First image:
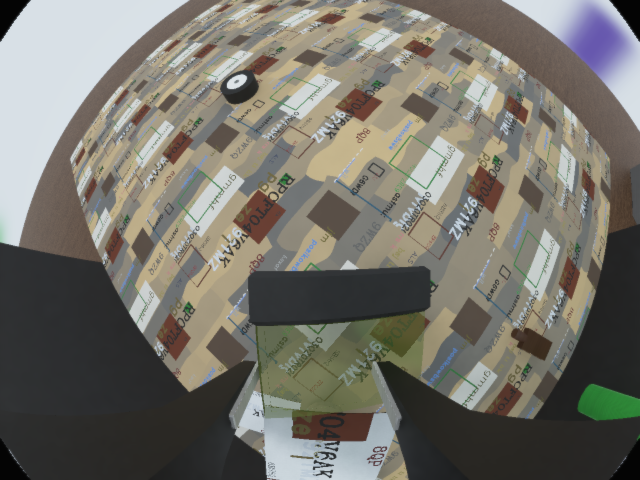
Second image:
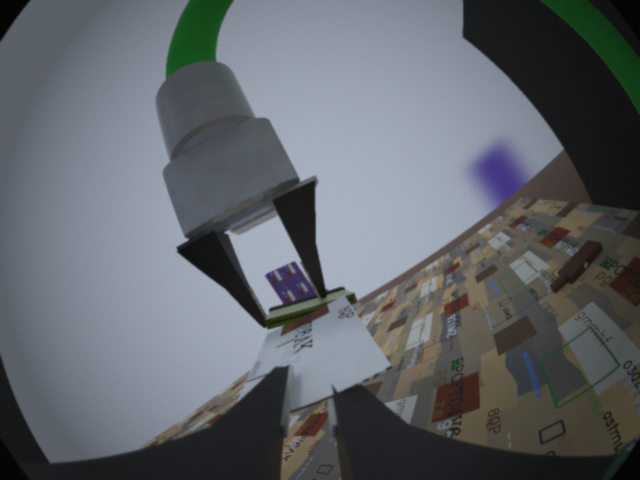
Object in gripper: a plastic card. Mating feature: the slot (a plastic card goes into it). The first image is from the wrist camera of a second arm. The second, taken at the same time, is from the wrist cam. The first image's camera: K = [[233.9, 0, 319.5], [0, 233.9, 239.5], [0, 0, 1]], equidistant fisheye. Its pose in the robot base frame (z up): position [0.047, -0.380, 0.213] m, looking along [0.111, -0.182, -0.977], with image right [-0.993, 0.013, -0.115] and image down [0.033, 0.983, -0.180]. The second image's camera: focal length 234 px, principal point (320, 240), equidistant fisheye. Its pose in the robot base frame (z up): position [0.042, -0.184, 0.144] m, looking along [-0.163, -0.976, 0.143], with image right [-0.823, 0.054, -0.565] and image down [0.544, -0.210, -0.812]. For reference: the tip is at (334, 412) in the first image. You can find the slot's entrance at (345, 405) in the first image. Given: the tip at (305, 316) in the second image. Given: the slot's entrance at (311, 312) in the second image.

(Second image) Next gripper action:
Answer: Tilt the plastic card's rear end 3° right and 8° toward the top of the picture, pivoting on its tip. Twist it 12° clockwise, as seen from its rear end. Move the plastic card 4 mm right and 2 mm toward the top of the picture. Then slide it straight in.
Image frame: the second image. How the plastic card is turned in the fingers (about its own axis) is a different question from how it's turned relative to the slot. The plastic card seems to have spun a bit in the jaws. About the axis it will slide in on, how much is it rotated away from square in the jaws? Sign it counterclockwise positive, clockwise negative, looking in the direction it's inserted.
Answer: 27°
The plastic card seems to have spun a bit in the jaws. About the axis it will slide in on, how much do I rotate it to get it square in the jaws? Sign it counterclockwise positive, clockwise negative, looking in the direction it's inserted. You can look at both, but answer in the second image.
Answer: -27°
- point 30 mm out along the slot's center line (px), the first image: (344, 456)
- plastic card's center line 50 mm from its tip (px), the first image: (322, 477)
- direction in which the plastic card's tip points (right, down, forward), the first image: [0.09, -1.00, 0.01]
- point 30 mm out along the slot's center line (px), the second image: (315, 321)
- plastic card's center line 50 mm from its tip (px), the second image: (303, 352)
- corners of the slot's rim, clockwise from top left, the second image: (270, 322), (350, 298), (351, 300), (271, 324)
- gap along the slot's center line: 3 mm
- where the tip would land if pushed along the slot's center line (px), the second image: (305, 315)
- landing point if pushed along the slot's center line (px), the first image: (334, 406)
